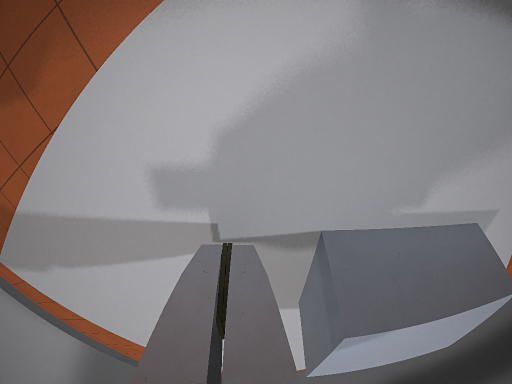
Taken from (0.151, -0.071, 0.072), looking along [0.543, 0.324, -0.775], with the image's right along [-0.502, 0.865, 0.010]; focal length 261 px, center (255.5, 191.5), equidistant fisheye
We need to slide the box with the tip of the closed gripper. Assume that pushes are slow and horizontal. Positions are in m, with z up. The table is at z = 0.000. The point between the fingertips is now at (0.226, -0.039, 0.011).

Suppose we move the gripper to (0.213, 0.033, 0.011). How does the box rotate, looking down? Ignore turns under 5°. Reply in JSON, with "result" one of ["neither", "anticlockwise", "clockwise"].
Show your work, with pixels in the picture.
The push goes from (229, 254) to (374, 279).
In the picture, it goes mostly right.
The center of mass is at (403, 304). Projected to the push's height, it's at (396, 283).
The push's line passes through the center of mass.
Pushing right, through the center of mass, slides it with almost no turn.
Answer: {"result": "neither"}

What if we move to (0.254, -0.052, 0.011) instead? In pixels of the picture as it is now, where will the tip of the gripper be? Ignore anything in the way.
(175, 276)

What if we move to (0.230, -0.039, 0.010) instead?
(224, 257)
